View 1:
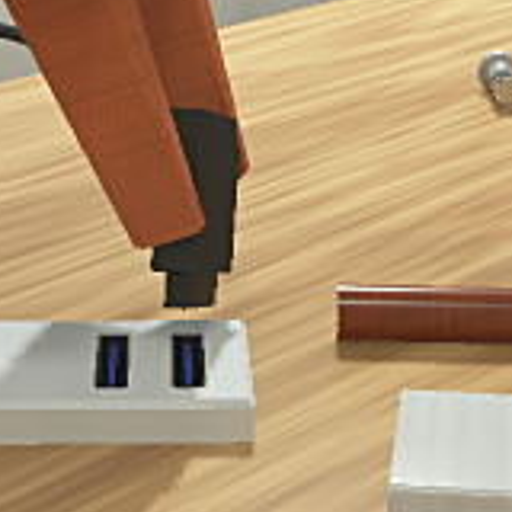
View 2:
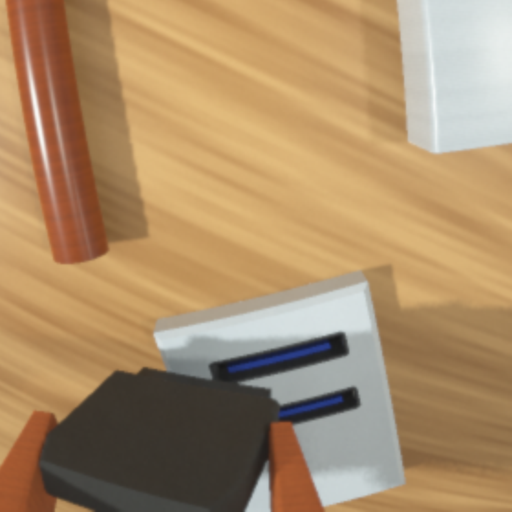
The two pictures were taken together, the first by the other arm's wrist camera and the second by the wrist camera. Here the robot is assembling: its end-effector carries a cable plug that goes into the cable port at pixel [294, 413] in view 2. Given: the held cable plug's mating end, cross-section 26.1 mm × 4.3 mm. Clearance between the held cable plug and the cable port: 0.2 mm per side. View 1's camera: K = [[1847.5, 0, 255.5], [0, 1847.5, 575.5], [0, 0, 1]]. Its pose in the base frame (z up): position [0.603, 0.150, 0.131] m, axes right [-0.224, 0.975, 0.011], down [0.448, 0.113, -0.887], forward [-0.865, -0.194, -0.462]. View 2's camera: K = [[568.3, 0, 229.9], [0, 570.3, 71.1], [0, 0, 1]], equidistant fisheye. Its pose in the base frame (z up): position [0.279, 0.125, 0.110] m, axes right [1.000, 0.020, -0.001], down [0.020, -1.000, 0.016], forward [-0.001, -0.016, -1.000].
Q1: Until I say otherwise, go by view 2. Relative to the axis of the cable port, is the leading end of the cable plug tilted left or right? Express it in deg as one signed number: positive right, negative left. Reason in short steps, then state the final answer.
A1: Leading end at [205, 386]
30 mm back along its center line: [139, 479]
If it were straight, that would be at [197, 487]
The difference has a component of 58.9 px left
At about 6.66 px/mm, that's 58.9 / 6.66 = 8.8 mm
Its tail end leans asin(8.8 / 30) = 17° that way, so its leading end points right
Answer: +17

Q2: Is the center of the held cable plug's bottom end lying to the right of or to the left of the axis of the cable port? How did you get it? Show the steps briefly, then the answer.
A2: Leading end at [205, 386], cable port at [294, 413]
Gap along the axis ≈ 5.2 mm
Pushed straight in, it lands at [206, 373]
Its miss has a component of 85.2 px left
Scale that way ≈ 4.9 px/mm
Offset = 85.2 / 4.9 = 17.4 mm
Answer: left

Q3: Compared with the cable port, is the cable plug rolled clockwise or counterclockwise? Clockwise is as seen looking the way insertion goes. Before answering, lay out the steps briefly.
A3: Across its leading end, its midline runs from [144, 374] to [271, 396]
Matched to the cable port, that would run from [146, 388] to [269, 382]
So it's rolled about 14° clockwise
Answer: clockwise

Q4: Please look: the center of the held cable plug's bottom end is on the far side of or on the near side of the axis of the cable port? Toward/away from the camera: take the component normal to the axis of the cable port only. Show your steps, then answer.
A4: View 2: leading end at [205, 386], cable port at [294, 413]
View 1: leading end at [190, 307], cable port at [112, 360]
Let g be the gap along the axis, d the offset away from view 2's camera, and s the offset to the right in view 2
s ≈ -17.4 mm
In view 2 it looks -8.0 mm out along the axis: 0.59 g + 0.81 d + 0.1 s = -8.0
In view 1 it looks 9.9 mm out along the axis: 0.93 g + 0.08 d - 0.35 s = 9.9
Solving: g = 5.1 mm, d = -11.4 mm
Answer: near side

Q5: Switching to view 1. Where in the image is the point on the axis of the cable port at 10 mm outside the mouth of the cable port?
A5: [111, 309]

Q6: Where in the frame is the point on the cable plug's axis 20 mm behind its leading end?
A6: [197, 201]

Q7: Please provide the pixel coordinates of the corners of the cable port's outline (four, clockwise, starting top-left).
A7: [102, 335], [126, 335], [123, 386], [97, 387]

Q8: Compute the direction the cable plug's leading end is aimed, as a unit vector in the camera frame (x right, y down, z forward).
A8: [-0.07, 0.98, 0.18]

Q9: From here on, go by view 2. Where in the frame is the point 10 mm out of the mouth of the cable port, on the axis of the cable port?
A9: [299, 441]

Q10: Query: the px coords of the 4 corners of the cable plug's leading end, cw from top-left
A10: [143, 365], [271, 387], [271, 405], [144, 383]

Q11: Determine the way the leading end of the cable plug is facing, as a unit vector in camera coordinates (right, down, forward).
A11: [0.30, -0.02, 0.95]

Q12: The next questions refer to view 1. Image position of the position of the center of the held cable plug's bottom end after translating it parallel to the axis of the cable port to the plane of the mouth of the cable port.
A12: [190, 332]
